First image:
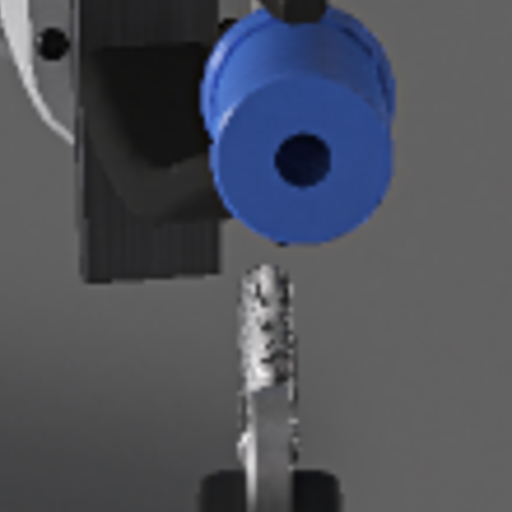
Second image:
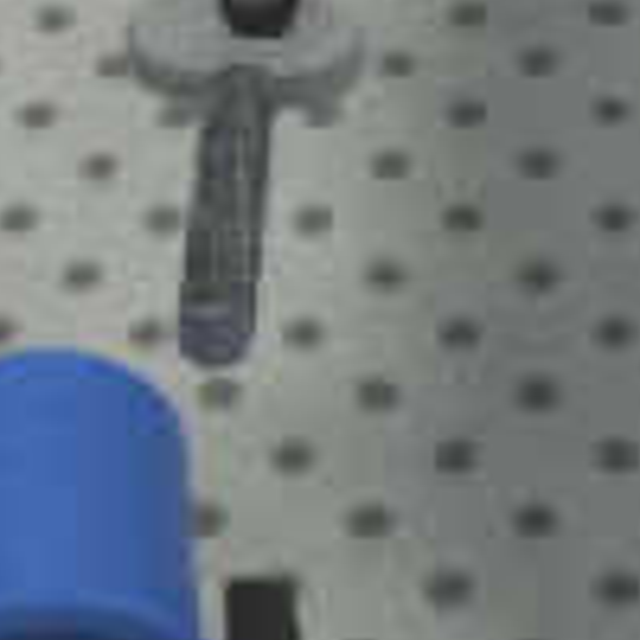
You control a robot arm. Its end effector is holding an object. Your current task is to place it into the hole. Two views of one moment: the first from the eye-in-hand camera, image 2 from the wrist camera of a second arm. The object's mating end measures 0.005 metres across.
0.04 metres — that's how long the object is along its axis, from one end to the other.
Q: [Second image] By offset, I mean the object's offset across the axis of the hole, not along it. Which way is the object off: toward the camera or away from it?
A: Toward the camera, 3.1 mm.

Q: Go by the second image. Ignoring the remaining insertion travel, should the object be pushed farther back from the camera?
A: Yes.

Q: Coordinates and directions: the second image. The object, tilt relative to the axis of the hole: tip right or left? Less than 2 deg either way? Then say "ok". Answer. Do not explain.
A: left
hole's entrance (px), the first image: [303, 160]
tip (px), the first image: [265, 287]
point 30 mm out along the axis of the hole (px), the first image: [310, 273]
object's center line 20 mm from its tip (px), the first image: [267, 400]
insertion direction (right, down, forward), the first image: [-0.02, -0.20, 0.98]
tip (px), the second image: [213, 341]
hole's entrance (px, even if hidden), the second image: [45, 452]
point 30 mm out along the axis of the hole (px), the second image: [41, 163]
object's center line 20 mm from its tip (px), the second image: [233, 154]
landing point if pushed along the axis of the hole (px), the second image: [219, 404]
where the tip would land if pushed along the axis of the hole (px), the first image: [265, 265]
